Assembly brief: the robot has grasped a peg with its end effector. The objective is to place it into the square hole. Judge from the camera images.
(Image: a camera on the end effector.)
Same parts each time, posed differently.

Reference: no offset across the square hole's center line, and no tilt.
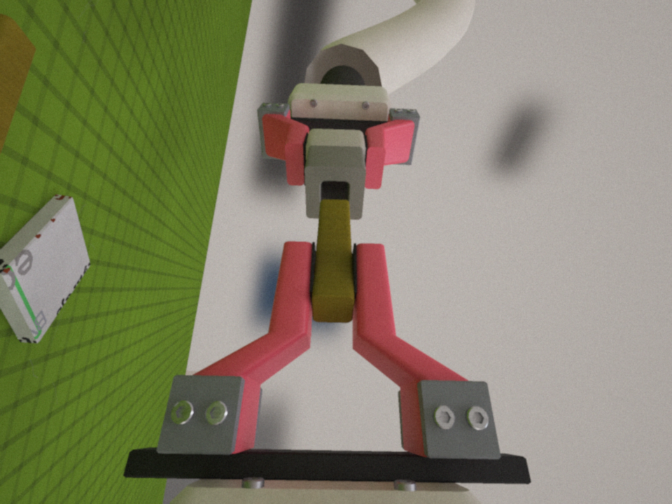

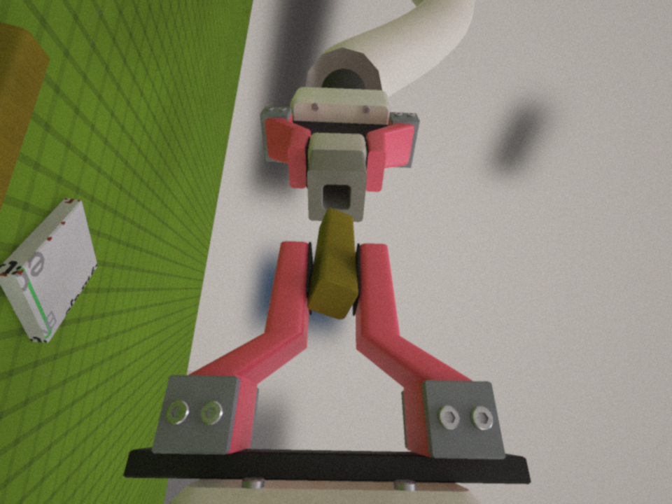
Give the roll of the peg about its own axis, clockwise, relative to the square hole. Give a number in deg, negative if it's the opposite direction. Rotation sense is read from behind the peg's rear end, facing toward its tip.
21
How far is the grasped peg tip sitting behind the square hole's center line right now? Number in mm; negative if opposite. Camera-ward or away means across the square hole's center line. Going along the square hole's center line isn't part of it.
2.8
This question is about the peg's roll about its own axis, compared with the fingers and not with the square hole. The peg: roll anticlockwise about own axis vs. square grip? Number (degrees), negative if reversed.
-21

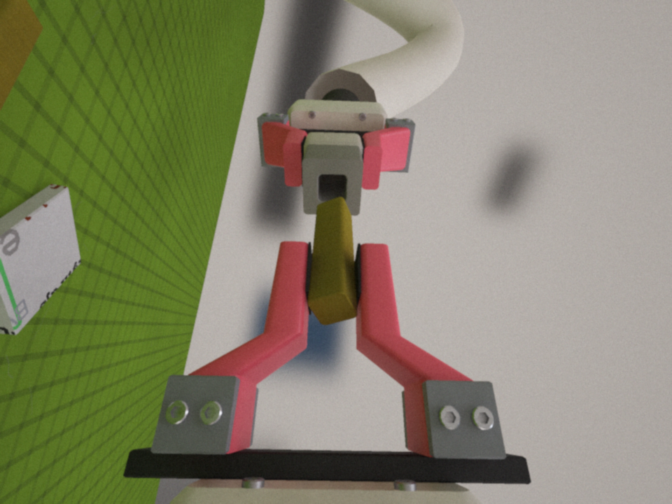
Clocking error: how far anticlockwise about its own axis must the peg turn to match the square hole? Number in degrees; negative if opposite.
-24
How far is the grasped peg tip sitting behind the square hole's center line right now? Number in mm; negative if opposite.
4.2
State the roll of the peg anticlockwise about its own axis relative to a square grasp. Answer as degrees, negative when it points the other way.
24

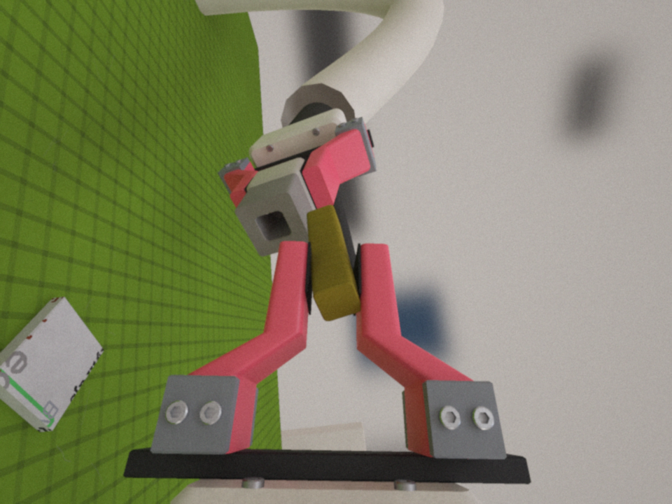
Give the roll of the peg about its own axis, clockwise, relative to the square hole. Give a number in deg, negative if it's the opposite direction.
2
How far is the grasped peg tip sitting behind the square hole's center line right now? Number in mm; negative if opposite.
-13.4
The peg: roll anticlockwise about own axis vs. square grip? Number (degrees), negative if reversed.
20

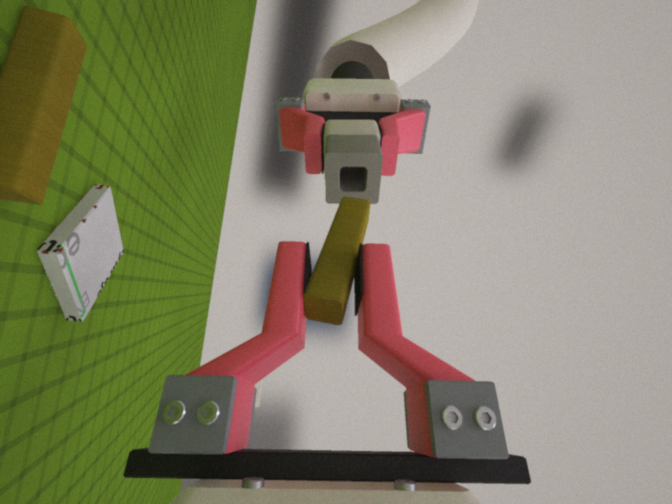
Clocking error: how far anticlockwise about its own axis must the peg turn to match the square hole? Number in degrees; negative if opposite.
1
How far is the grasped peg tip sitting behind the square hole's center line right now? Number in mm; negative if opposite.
0.0
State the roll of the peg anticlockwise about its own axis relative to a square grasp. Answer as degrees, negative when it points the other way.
1

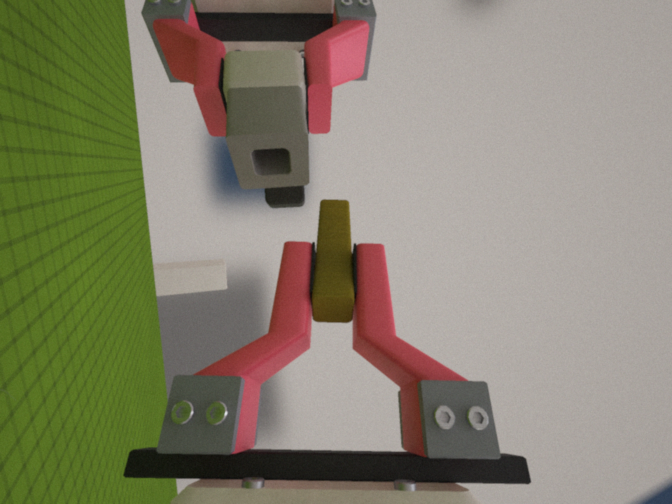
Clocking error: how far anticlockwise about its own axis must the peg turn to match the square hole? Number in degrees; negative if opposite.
0
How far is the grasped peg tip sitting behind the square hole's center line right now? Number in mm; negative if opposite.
25.4
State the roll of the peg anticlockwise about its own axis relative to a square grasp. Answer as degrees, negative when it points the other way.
0

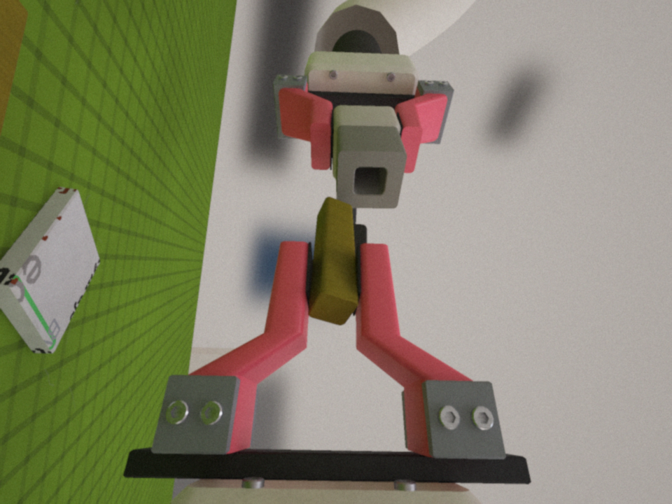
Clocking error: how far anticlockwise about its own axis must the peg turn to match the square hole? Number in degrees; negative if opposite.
22
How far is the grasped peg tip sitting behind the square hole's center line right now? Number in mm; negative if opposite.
9.4
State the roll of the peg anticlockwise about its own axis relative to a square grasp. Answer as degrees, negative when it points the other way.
-22

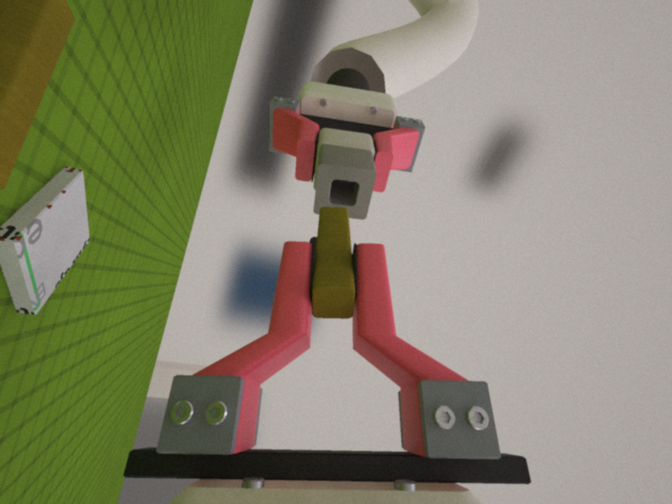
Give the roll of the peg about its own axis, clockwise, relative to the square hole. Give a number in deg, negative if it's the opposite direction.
-6
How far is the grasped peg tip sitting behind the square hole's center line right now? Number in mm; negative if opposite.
1.3
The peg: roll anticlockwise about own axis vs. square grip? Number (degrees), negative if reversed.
0
